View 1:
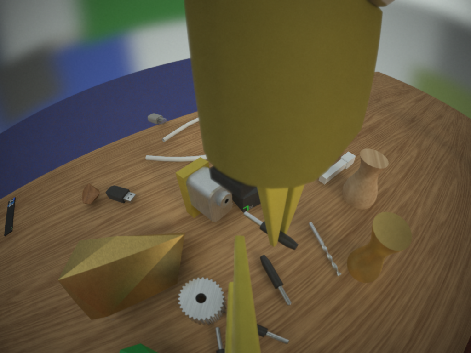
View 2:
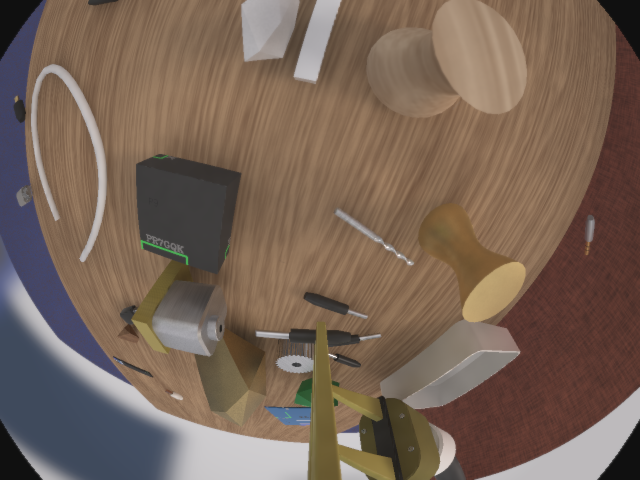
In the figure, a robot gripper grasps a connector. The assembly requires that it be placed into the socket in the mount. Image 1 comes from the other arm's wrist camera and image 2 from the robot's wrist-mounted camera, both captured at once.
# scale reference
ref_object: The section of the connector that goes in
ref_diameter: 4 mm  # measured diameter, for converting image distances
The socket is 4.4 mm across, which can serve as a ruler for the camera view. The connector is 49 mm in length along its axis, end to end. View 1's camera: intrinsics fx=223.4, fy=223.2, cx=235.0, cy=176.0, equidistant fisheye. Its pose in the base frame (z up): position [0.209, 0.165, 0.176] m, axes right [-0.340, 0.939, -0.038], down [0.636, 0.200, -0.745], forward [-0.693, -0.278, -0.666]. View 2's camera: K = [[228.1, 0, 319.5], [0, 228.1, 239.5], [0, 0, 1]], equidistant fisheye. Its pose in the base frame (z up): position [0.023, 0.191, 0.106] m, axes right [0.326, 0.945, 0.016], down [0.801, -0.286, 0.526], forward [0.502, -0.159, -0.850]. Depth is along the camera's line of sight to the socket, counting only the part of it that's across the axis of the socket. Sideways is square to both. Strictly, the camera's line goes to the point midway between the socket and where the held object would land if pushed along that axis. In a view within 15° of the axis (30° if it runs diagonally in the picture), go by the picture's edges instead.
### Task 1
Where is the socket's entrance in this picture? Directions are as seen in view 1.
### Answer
[226, 201]
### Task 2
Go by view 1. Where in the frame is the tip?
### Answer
[244, 213]
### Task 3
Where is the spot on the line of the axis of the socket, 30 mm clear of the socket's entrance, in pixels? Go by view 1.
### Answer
[254, 219]
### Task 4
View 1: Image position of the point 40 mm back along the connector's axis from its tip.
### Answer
[286, 240]
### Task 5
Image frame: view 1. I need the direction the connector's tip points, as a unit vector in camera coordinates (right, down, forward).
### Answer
[-0.73, -0.43, 0.53]
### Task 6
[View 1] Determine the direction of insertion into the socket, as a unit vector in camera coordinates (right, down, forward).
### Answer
[-0.73, -0.43, 0.53]
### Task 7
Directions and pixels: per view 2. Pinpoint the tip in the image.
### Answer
[255, 332]
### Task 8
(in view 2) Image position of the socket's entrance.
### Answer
[220, 328]
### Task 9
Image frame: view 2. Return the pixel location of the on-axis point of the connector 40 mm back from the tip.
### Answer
[333, 336]
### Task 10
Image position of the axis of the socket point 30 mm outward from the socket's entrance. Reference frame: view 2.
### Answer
[275, 334]
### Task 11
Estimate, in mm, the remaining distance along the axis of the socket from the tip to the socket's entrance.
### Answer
20 mm
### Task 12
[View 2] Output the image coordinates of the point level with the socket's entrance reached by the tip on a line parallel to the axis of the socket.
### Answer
[220, 328]
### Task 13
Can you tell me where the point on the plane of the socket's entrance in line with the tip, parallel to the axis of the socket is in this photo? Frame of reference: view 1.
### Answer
[226, 200]
